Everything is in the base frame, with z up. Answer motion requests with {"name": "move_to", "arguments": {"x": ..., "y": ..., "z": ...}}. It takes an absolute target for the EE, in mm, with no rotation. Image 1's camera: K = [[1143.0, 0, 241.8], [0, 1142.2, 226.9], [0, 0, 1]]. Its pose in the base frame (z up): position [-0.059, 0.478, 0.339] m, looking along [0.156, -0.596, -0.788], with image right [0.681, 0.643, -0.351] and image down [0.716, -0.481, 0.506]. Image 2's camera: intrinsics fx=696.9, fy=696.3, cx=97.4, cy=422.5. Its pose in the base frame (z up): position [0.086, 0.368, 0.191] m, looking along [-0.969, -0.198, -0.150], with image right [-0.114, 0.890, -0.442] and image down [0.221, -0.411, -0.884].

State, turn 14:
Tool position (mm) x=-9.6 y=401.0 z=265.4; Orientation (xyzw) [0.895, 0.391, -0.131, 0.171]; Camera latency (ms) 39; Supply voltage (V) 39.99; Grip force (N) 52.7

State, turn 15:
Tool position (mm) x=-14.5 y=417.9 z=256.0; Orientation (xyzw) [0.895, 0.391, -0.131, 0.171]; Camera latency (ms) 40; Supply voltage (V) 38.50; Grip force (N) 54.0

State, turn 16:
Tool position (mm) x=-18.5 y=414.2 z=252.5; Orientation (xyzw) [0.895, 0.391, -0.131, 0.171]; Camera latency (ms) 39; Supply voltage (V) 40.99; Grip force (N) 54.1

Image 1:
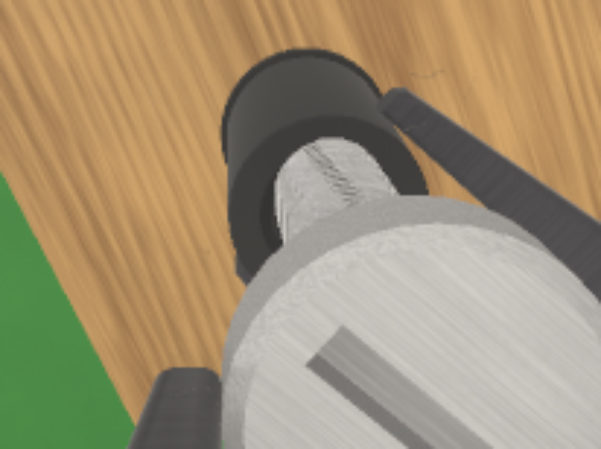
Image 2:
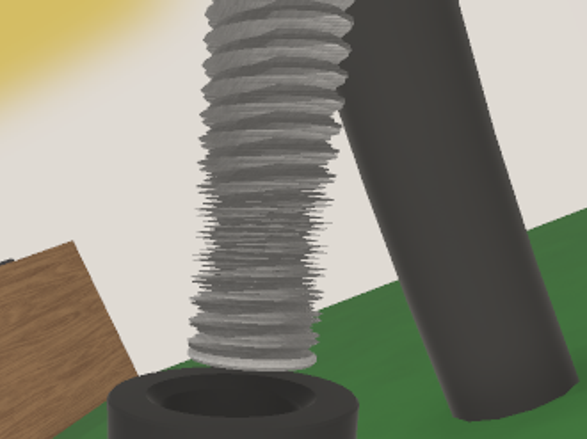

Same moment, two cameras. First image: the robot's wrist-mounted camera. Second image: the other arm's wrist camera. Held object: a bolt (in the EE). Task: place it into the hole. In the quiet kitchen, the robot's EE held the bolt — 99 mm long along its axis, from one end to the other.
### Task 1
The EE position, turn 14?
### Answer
x=-9.6 y=401.0 z=265.4
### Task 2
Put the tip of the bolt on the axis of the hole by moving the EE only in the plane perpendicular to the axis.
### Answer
{"name": "move_to", "arguments": {"x": -14.3, "y": 411.0, "z": 253.6}}
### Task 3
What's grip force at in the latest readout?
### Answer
54.1 N
